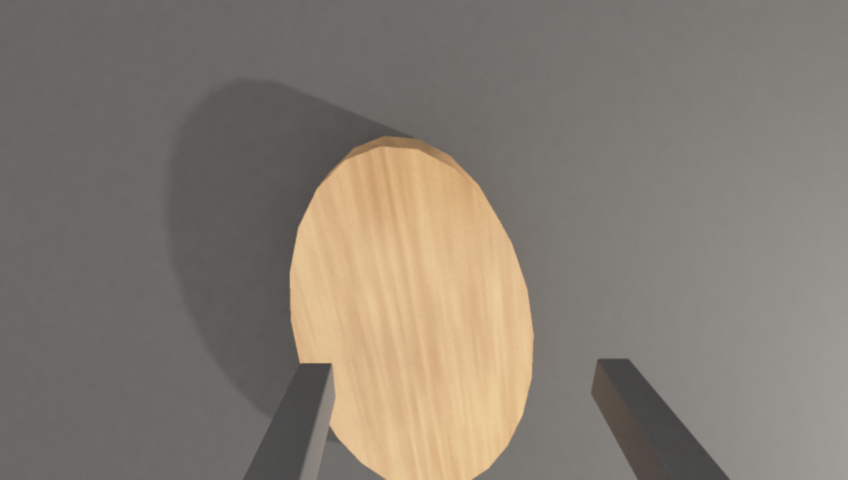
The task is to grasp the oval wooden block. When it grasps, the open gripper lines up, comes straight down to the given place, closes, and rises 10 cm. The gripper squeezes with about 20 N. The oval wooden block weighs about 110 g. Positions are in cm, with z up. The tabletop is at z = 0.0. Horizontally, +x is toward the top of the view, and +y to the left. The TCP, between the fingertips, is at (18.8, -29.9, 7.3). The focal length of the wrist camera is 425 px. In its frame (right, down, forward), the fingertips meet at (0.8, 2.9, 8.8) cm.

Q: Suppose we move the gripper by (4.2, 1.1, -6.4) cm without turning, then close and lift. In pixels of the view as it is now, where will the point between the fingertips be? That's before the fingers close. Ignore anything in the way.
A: (410, 130)

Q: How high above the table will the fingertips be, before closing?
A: 0.9 cm

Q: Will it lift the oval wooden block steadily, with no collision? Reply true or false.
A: false
